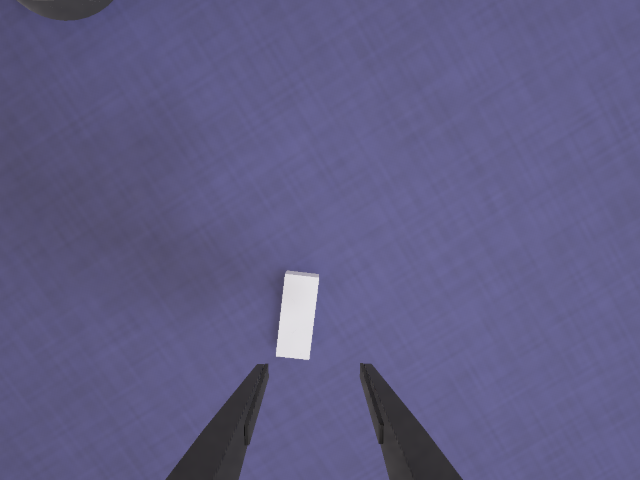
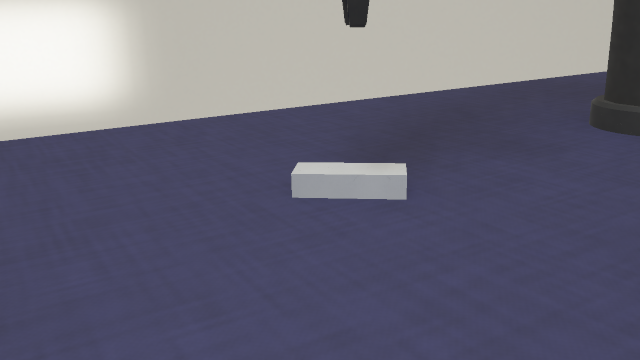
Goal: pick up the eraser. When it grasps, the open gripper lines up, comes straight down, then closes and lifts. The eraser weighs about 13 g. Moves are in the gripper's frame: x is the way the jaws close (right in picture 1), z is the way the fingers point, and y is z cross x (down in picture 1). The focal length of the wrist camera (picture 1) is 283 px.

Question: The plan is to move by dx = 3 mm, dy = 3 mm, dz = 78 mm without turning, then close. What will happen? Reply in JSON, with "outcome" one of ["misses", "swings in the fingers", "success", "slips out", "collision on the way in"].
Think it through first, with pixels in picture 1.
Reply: Open fingertips: (291, 314) and (346, 314)
Their height above the table: 5 mm
Way in: a finger hits the eraser at (289, 322).
Answer: {"outcome": "collision on the way in"}
